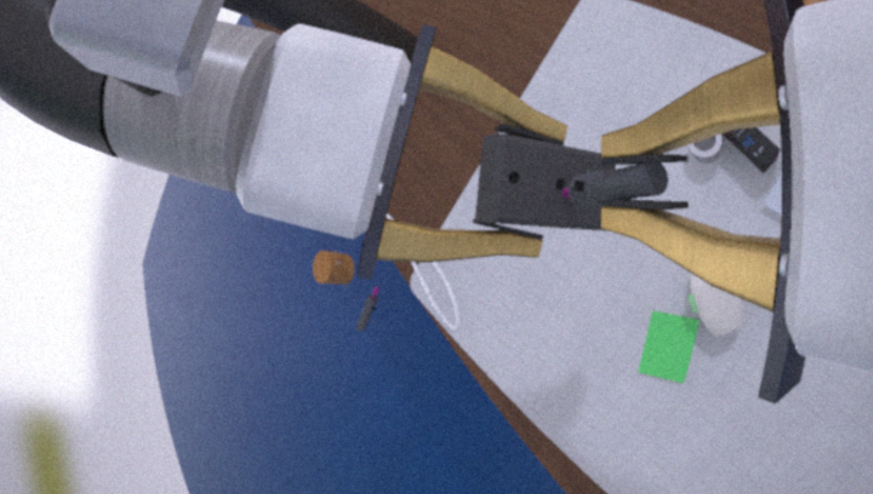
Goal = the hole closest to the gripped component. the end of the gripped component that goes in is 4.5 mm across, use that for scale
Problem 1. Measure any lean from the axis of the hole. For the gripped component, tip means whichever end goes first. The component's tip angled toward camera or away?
away
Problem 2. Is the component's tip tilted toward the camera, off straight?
No.
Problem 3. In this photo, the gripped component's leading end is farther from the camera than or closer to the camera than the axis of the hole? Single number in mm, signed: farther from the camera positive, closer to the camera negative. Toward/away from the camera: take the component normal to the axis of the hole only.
3
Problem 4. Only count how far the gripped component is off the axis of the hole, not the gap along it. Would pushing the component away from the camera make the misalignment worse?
Yes
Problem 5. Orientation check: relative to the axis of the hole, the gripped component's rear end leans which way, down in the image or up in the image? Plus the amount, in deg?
6° up
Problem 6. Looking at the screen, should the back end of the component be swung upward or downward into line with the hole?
downward
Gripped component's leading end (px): [566, 193]
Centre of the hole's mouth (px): [560, 184]
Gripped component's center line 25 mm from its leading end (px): [599, 187]
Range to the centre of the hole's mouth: 17.8 cm
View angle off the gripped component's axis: 30°
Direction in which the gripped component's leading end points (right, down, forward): [-0.27, 0.09, 0.96]
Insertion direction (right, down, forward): [-0.40, -0.01, 0.92]
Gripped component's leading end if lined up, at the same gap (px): [561, 184]
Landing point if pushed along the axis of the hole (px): [565, 193]
